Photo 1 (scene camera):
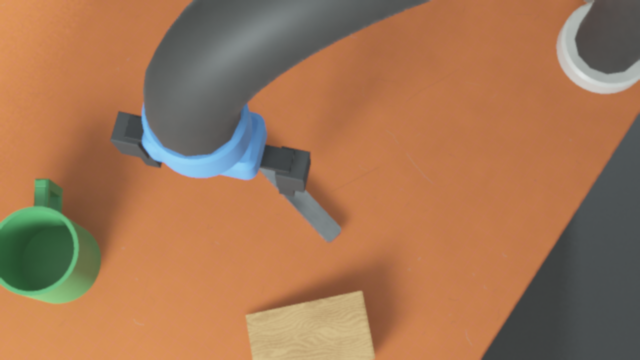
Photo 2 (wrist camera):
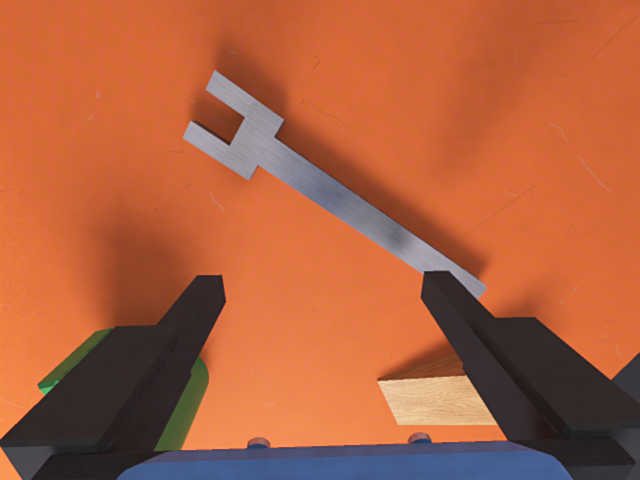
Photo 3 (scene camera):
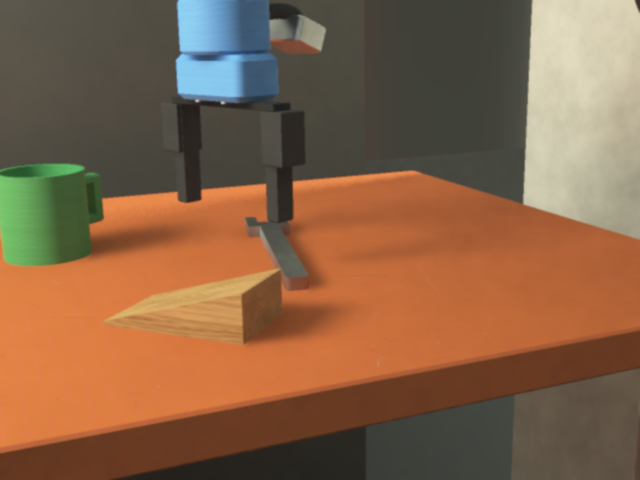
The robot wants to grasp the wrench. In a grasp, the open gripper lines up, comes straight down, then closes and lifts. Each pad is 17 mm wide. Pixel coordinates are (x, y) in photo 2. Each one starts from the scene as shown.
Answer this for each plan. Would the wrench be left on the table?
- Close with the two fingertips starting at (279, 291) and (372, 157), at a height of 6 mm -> No.
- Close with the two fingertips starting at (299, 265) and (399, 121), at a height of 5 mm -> No.
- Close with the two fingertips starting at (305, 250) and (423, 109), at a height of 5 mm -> No.
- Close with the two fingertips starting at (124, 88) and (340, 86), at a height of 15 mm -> Yes.
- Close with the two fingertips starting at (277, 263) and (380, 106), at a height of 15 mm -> Yes.
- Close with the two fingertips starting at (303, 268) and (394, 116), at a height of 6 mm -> No.
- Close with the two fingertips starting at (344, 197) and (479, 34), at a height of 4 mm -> Yes.
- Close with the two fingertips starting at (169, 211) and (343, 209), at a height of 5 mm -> Yes.
